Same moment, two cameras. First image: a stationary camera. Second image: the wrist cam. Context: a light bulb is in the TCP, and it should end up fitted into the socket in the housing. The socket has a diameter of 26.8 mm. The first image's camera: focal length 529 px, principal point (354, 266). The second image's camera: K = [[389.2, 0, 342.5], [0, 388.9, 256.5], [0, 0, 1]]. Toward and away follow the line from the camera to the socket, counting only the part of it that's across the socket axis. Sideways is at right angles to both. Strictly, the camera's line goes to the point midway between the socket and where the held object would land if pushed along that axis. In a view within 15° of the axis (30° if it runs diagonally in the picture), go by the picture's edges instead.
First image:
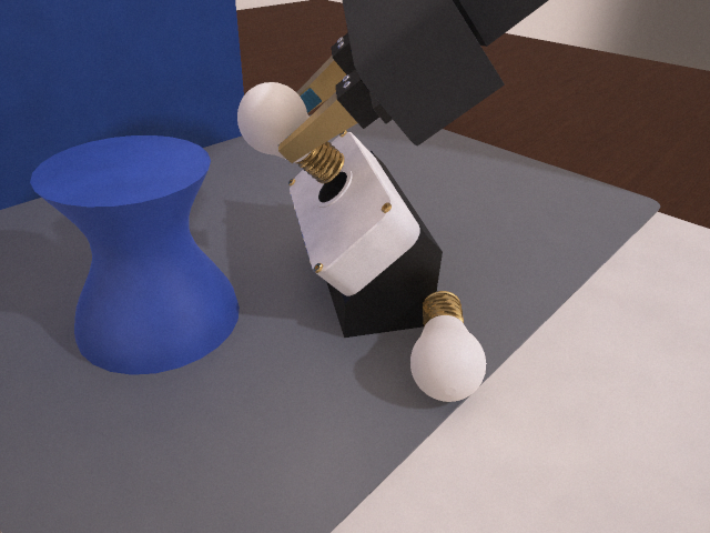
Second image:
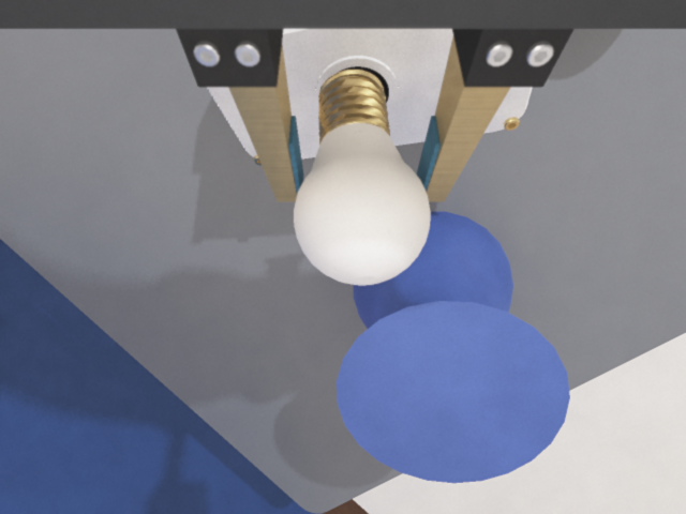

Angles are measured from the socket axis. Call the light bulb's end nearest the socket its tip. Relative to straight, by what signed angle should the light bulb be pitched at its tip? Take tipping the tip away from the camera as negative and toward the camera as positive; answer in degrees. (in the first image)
+2°
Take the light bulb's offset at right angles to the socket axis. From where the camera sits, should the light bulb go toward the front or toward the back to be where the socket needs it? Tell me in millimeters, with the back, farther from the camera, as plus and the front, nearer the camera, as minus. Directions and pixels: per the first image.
+0.8 mm
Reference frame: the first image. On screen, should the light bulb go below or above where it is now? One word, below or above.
below
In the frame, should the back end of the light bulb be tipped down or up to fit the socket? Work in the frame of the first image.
up
